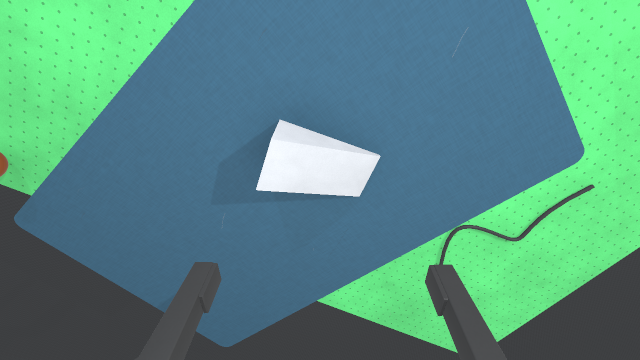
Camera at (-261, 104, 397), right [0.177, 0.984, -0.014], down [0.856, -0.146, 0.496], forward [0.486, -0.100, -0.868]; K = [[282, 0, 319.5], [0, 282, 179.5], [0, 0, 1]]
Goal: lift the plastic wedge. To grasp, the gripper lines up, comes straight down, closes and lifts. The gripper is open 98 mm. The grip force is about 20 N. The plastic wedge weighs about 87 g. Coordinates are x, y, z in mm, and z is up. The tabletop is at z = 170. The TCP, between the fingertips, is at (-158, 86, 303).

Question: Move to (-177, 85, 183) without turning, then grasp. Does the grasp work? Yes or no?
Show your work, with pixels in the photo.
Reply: Open fingertips: (258, 139) and (378, 140)
Their height above the table: 13 mm
Way in: clear.
The fingers overlap it by 31 mm from their tips.
They meet a corner or a slope.
That's too steep for friction to hold.
Answer: No
